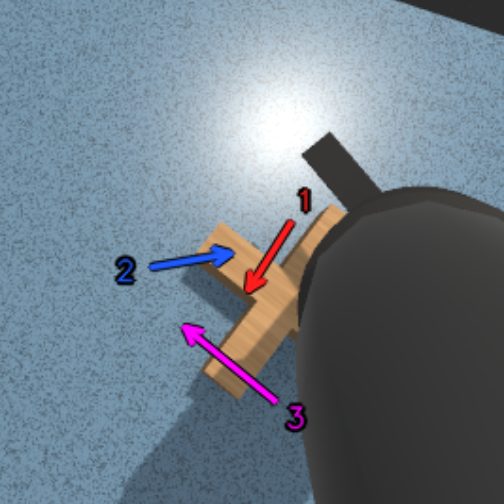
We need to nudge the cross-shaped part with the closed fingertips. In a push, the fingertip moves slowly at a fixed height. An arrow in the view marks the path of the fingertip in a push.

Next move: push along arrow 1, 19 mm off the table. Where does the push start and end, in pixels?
From (290, 223) to (248, 289)

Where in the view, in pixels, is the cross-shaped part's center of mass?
(281, 300)

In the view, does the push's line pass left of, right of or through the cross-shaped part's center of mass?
Left of it

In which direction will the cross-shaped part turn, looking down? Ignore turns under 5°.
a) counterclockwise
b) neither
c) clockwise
a
